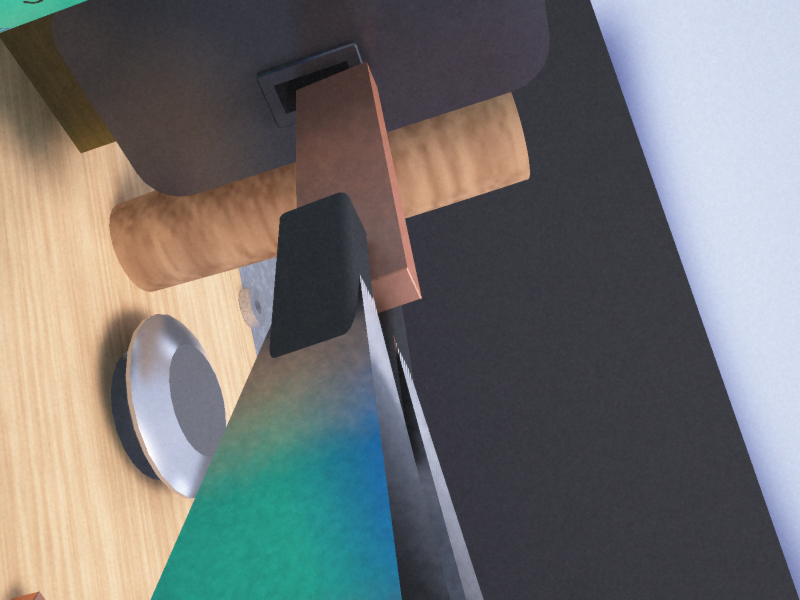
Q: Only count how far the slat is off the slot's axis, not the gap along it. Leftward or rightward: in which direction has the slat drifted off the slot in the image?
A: Rightward

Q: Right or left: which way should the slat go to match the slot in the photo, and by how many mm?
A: Left, 5.0 mm

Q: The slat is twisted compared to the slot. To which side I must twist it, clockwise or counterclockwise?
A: Clockwise

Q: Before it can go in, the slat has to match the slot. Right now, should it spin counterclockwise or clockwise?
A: clockwise

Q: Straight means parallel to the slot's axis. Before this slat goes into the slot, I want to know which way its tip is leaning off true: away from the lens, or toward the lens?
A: Toward the lens

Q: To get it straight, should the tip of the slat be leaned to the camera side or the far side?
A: Lean it 2° to the far side.

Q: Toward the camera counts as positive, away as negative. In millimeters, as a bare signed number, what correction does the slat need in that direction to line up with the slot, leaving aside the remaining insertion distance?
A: -1.5

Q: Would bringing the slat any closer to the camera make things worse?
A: Yes
